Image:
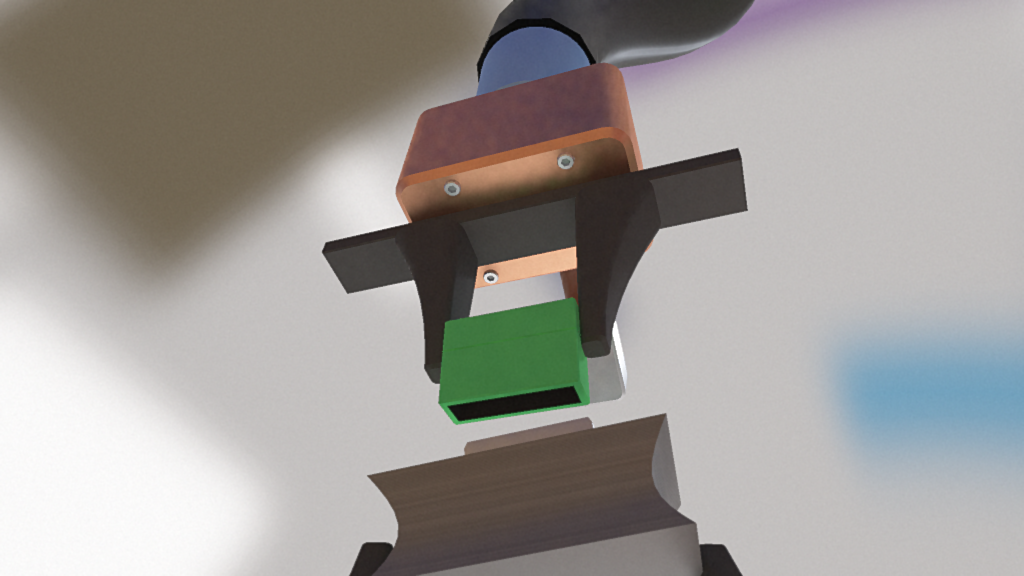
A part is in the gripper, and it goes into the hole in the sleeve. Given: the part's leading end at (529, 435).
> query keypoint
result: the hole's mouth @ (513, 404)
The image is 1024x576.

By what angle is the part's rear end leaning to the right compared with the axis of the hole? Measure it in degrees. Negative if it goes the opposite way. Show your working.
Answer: Leading end at (529, 435)
20 mm back along its center line: (540, 523)
If it were straight, that would be at (530, 524)
The difference has a component of 10.3 px to the right
At about 4.93 px/mm, that's 10.3 / 4.93 = 2.1 mm
Its rear end leans asin(2.1 / 20) = 6° that way, so its leading end points to the left
Answer: +6
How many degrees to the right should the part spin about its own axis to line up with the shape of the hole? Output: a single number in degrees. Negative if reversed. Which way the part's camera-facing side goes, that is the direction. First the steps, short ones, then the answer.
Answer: Across its leading end, its midline runs from (470, 448) to (590, 423)
Matched to the hole, that would run from (472, 449) to (589, 421)
So it's rolled about 4° to the right
Answer: -4
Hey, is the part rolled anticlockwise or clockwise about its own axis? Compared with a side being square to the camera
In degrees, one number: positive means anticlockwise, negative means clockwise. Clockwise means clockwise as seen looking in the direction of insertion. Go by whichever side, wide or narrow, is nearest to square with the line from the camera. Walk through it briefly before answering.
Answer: Across its leading end, its midline runs from (470, 448) to (590, 423)
Square to the camera, that would run from (468, 443) to (590, 428)
So it's rolled about 9° anticlockwise
Answer: +9
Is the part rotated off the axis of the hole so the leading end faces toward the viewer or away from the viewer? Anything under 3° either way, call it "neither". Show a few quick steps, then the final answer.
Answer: Leading end at (529, 435)
20 mm back along its center line: (540, 523)
If it were straight, that would be at (530, 524)
The difference has a component of 1.0 px toward the viewer
At about 1.9 px/mm, that's 1.0 / 1.9 = 0.5 mm
Its rear end leans asin(0.5 / 20) = 1° that way, so its leading end points away from the viewer
Answer: neither
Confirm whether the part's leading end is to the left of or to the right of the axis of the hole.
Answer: Right
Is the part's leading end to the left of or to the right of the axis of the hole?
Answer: Right
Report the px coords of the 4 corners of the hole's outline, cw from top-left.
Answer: (446, 405), (573, 385), (581, 402), (458, 421)
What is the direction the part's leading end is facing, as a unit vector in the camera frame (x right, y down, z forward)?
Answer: [-0.09, -0.75, 0.66]
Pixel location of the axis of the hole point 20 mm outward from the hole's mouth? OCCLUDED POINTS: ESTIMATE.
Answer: (513, 486)
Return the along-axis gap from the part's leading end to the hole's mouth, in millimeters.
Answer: 8.5
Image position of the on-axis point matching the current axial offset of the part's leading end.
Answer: (513, 437)
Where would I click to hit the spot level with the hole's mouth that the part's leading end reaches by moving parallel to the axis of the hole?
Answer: (529, 402)
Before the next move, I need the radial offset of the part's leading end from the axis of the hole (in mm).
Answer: 3.7
